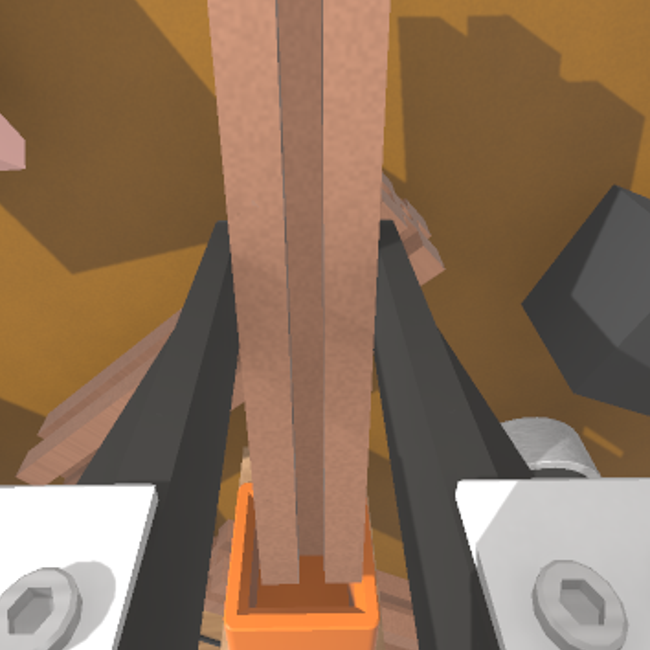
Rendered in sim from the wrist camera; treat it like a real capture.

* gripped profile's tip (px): (311, 535)
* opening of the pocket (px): (301, 546)
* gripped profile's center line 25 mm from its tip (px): (309, 452)
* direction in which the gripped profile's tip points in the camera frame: [0.01, 0.90, 0.43]
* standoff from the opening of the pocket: 3 mm
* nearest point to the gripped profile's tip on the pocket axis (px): (301, 539)
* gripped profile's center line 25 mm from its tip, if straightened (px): (311, 463)
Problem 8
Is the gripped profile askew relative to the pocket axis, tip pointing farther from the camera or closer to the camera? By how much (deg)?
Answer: 6° closer
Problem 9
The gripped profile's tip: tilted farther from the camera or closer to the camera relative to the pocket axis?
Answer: closer
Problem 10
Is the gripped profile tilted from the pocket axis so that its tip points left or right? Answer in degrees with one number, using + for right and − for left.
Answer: 1
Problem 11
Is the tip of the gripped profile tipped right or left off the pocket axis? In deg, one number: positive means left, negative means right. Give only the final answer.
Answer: -1
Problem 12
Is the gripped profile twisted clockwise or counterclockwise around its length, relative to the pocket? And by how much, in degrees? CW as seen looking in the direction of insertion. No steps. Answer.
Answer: 0°
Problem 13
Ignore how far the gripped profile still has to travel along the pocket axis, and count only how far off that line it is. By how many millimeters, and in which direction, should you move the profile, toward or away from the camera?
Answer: 1 mm toward the camera
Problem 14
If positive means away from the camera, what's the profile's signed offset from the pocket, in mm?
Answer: +1 mm
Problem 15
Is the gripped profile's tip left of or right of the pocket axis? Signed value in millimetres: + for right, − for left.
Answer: 2
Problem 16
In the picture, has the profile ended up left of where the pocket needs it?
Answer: No
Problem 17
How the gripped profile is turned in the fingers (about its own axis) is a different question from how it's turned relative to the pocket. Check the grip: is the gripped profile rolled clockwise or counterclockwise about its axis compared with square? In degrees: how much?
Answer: 0°
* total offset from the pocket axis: 2 mm
